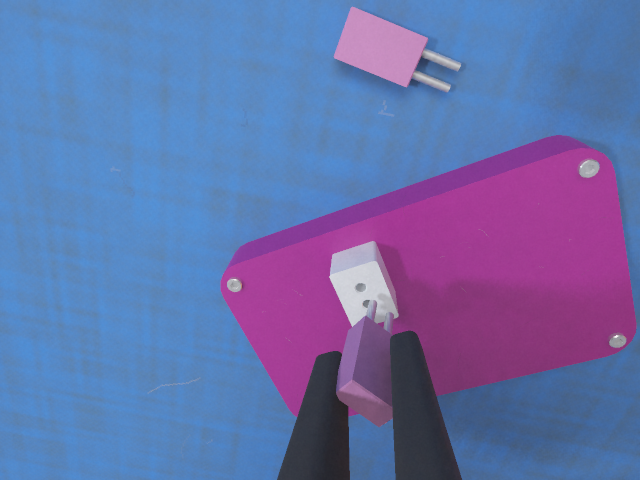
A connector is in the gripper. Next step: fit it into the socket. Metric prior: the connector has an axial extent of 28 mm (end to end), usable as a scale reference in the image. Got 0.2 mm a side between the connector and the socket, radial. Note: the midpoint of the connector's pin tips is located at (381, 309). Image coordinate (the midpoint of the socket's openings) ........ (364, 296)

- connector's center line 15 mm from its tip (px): (374, 354)
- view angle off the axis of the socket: 33 deg
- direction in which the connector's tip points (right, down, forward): [0.22, -0.49, 0.85]

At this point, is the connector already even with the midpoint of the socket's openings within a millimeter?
no
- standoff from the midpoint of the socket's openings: 4.3 mm
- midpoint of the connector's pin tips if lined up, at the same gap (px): (364, 306)
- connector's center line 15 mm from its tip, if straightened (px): (384, 351)

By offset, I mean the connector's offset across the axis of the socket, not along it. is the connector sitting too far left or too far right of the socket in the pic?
too far right

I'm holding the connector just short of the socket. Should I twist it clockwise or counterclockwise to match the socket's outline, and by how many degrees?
Clockwise, 31 degrees.

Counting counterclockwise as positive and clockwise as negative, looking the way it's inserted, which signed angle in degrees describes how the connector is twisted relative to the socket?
31°

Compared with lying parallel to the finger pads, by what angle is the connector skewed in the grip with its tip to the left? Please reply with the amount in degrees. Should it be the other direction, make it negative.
-9

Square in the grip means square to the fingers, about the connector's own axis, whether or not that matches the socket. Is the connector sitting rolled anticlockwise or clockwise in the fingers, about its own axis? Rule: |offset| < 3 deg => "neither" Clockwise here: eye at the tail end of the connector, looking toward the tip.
anticlockwise

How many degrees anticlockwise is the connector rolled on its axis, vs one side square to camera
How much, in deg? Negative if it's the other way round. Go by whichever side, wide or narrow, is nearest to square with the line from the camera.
-32

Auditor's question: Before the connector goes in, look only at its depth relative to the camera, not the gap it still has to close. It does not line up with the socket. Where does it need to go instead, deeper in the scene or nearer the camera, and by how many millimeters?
Nearer the camera, 0.9 mm

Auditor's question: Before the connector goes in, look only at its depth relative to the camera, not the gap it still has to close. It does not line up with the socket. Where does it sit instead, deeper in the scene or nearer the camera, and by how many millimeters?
Deeper in the scene, 0.9 mm

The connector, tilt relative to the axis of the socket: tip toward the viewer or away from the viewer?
toward

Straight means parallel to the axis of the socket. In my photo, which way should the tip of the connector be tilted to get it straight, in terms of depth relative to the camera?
Away from the camera
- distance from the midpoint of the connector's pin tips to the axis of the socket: 4.0 mm
